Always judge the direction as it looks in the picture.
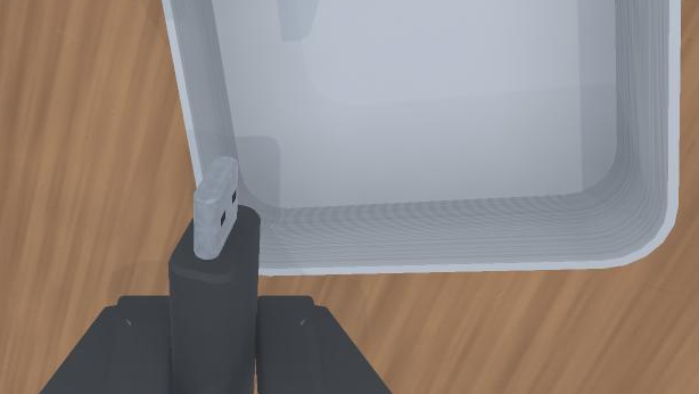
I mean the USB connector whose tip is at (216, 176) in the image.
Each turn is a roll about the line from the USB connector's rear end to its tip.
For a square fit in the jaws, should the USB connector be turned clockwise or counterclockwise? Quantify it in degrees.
18 degrees counterclockwise
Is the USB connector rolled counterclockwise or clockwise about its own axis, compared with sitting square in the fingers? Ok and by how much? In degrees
18 degrees clockwise
